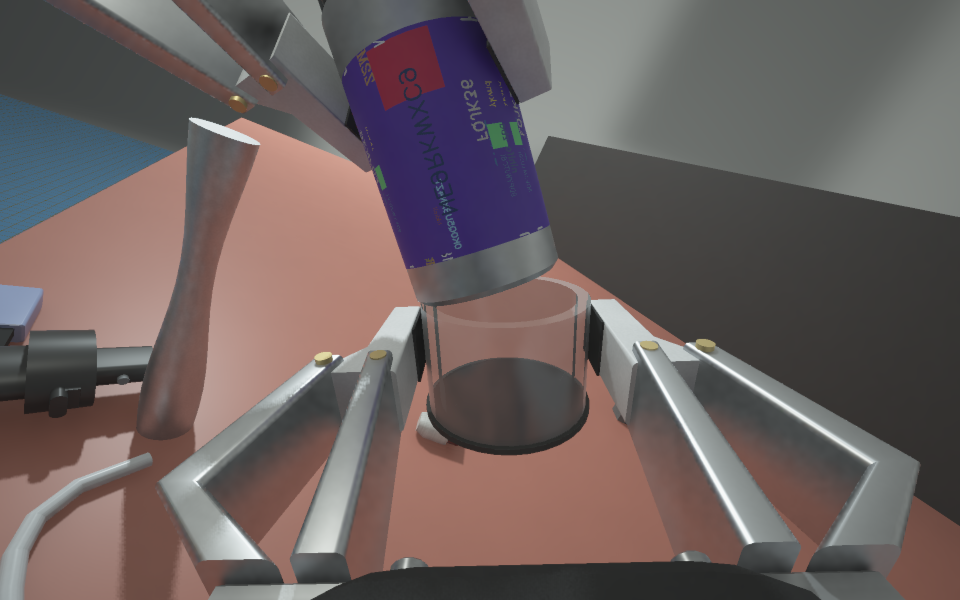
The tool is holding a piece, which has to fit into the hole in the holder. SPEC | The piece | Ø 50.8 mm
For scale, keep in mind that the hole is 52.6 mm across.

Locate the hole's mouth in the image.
(504, 295)

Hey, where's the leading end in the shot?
(488, 282)

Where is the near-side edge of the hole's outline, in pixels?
(506, 322)

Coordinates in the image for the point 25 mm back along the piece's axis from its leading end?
(466, 212)

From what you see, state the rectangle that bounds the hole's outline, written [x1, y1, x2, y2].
[432, 277, 577, 322]

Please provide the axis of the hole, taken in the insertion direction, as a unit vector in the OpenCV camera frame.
[0.04, 0.95, 0.31]

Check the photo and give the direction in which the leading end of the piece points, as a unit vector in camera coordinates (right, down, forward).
[0.29, 0.94, 0.20]

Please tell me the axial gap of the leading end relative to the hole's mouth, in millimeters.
6.6 mm

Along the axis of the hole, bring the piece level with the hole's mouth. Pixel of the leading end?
(488, 300)

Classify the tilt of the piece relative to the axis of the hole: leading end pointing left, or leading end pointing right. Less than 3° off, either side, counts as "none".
Right

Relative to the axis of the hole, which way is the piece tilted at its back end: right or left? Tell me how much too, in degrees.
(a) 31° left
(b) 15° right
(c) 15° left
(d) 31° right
c

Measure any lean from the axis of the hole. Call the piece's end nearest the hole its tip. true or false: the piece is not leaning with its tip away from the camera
true

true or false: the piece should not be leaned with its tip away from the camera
false

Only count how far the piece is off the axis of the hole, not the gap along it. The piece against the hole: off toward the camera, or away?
toward the camera

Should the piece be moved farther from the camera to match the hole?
Yes
